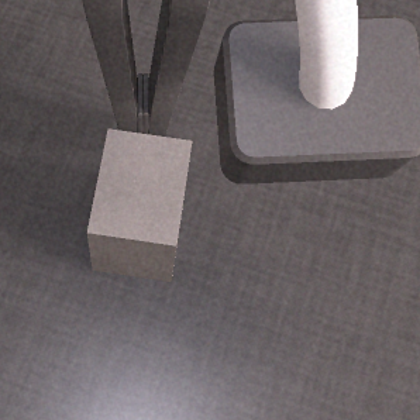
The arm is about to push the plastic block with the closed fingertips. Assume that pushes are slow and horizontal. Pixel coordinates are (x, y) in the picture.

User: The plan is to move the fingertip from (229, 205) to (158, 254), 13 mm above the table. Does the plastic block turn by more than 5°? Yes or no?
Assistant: Yes
